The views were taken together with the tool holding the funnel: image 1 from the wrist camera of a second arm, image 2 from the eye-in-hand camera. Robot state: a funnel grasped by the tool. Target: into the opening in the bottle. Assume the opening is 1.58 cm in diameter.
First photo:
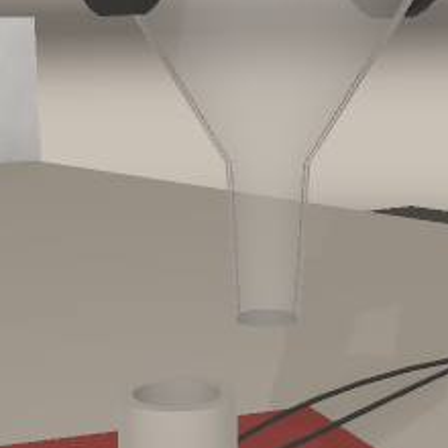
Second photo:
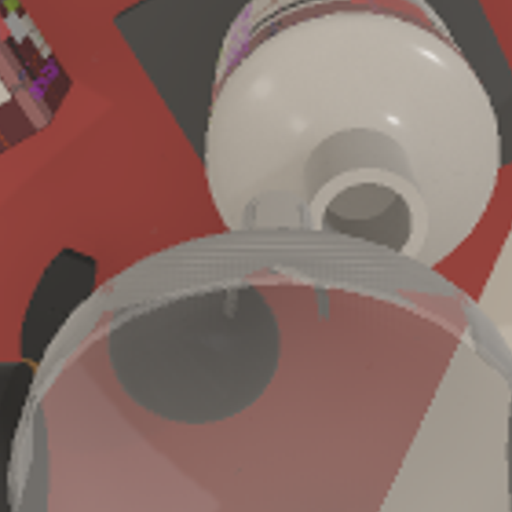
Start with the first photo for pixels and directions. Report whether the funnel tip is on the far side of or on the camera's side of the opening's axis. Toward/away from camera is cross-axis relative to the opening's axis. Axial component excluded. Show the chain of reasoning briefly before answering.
The first photo: tip at (266, 319), opening at (176, 392)
The second photo: tip at (276, 222), opening at (367, 224)
Let g be the gap along the axis, d the offset away from the first photo's camera, and s the offset to the right in the first photo
s ≈ 16.0 mm
In the first photo it looks 12.8 mm out along the axis: 0.95 g + 0.3 d - 0.01 s = 12.8
In the second photo it looks -14.1 mm across the axis (right is positive): -0.78 d - 0.62 s = -14.1
Solving: g = 11.9 mm, d = 5.4 mm
Answer: Far side
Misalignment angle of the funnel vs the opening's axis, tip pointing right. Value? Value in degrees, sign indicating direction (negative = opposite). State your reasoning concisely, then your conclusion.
Tip at (266, 319)
50 mm back along its center line: (268, 26)
If it were straight, that would be at (268, 26)
The difference has a component of 0.1 px left
At about 6.05 px/mm, that's 0.1 / 6.05 = 0.0 mm
Its tail end leans asin(0.0 / 50) = 0° that way
Answer: 0
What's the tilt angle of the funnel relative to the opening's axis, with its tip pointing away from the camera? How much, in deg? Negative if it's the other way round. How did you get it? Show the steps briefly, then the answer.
If it were straight, the funnel would be seen about 77° from end-on
It's seen about 77° from end-on
Its tail end leans 77 - 77 = 0°
Answer: 0
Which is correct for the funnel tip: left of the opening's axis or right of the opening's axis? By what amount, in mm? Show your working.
Tip at (266, 319), opening at (176, 392)
Gap along the axis ≈ 12.0 mm
Pushed straight in, it lands at (266, 384)
Its miss has a component of 89.7 px right
Scale that way ≈ 5.59 px/mm
Offset = 89.7 / 5.59 = 16.0 mm
Answer: 16.0 mm right
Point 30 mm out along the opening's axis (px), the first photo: (174, 224)
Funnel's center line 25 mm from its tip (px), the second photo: (277, 298)
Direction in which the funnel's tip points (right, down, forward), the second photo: [0.00, -0.59, 0.81]
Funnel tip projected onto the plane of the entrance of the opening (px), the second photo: (276, 192)
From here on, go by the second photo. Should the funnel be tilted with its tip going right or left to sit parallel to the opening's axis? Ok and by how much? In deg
0°
